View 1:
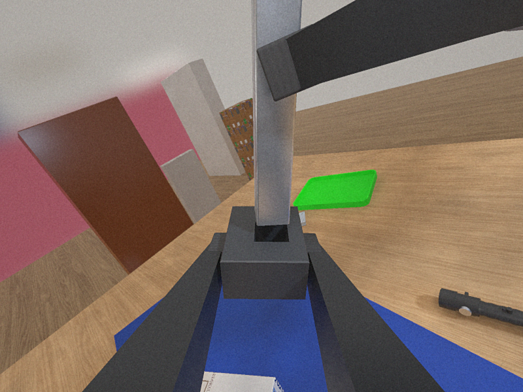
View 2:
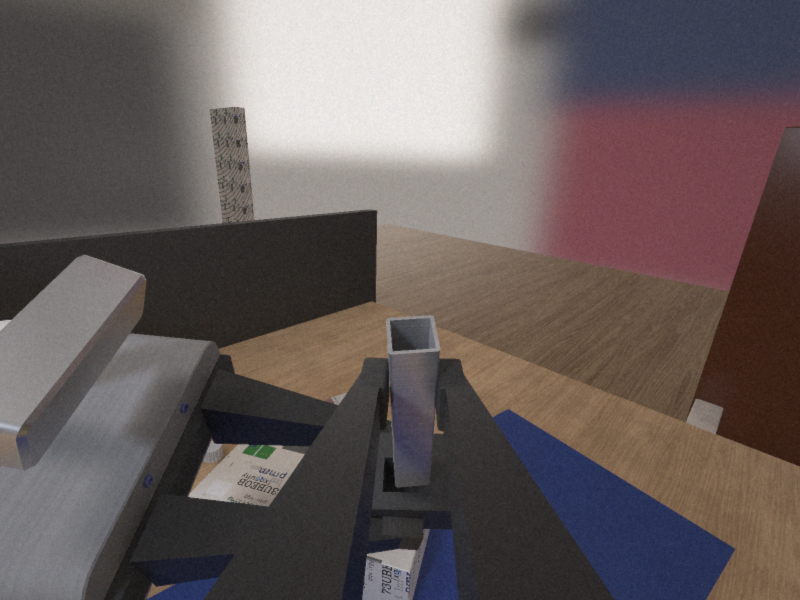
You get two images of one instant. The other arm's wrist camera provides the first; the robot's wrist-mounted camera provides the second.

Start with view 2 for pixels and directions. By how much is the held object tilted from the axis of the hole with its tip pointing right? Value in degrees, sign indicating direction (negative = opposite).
0

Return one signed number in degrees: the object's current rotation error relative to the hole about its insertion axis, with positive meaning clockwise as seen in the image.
-6

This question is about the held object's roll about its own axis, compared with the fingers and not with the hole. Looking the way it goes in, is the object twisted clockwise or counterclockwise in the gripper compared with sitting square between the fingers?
It's twisted counterclockwise in the gripper.

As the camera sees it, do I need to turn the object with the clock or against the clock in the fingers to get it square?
with
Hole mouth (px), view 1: (271, 231)
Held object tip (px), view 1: (271, 216)
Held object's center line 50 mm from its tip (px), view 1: (273, 107)
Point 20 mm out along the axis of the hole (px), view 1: (271, 193)
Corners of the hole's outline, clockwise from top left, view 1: (255, 222), (286, 222), (289, 242), (253, 241)
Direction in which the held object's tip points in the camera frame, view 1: [0.00, 0.88, 0.47]
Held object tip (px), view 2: (411, 469)
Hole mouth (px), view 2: (400, 474)
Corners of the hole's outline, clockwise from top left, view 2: (384, 457), (418, 458), (418, 492), (382, 491)
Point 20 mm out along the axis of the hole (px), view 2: (400, 452)
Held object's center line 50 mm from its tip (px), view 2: (411, 404)
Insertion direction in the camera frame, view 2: [0.02, 0.75, 0.67]
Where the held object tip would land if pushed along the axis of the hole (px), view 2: (411, 474)
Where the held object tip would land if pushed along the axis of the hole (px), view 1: (271, 225)

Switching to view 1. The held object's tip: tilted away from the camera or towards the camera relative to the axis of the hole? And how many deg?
0°
